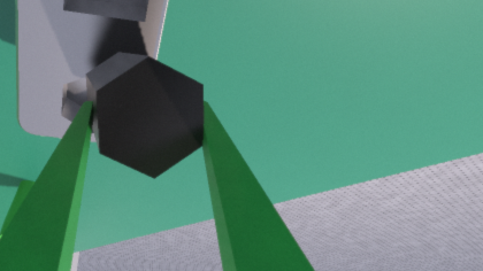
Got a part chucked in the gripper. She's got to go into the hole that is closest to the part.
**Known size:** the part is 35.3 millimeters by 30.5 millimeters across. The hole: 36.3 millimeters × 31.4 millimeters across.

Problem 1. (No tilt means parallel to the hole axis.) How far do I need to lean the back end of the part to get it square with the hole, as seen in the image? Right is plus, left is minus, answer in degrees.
-6°

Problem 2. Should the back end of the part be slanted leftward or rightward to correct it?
It should be slanted leftward.

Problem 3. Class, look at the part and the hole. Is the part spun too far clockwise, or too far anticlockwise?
anticlockwise

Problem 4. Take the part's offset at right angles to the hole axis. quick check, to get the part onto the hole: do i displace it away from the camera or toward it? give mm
away from the camera, 14.7 mm

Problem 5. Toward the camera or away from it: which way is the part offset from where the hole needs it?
Toward

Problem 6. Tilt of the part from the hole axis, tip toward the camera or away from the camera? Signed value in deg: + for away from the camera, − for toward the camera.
27

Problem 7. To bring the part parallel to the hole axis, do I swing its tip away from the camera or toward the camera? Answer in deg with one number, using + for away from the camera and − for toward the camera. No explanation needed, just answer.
-27

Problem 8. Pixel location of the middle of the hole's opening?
(94,104)

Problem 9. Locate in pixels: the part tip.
(120,91)

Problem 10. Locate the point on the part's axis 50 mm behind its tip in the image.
(138,107)

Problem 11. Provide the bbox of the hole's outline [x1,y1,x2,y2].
[61, 74, 128, 132]

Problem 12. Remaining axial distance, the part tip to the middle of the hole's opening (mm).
7.8 mm

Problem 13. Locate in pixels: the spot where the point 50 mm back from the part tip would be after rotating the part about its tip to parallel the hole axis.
(114,166)

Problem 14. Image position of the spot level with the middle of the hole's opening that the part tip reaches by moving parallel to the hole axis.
(121,82)

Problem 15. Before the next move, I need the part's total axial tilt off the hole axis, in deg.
28°
